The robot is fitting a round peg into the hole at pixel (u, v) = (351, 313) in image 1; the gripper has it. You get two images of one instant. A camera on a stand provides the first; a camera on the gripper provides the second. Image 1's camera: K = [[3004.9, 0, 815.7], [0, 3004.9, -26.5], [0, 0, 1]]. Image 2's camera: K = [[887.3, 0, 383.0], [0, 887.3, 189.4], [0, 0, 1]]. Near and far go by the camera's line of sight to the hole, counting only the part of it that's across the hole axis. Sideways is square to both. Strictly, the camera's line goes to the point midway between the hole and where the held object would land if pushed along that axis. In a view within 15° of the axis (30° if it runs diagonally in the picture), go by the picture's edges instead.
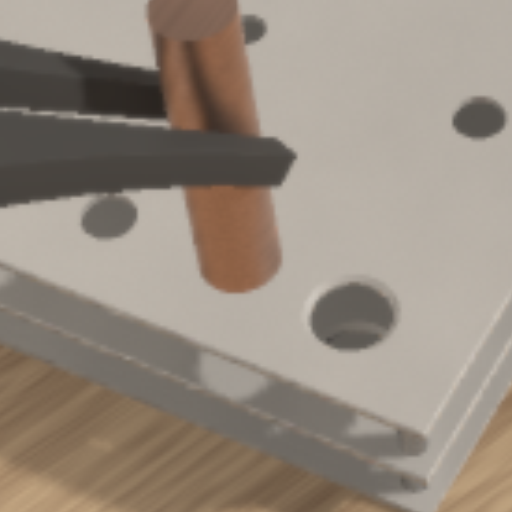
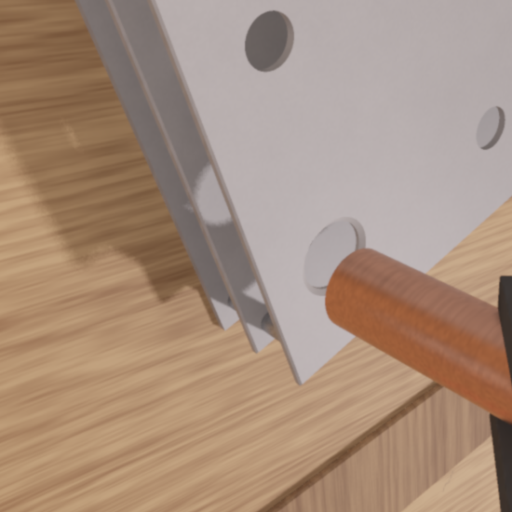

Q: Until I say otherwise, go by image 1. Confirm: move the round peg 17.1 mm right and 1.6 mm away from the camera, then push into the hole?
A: Not yet. Tilt the round peg's back end 2° right and 3° toward the camera, pivoting on its tip. Then make that move, and guide it straight in.
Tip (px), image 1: [240, 260]
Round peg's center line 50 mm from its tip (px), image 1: [201, 54]
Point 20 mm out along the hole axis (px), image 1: [345, 243]
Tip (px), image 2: [356, 287]
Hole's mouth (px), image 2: [335, 256]
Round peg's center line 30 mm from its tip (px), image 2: [504, 364]
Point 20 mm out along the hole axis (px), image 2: [410, 300]
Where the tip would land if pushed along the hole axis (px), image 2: [274, 239]
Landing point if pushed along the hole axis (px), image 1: [249, 333]
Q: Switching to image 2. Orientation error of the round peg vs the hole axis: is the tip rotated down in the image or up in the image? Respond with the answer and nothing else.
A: Down
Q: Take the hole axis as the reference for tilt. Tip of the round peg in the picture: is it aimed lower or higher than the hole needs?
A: lower
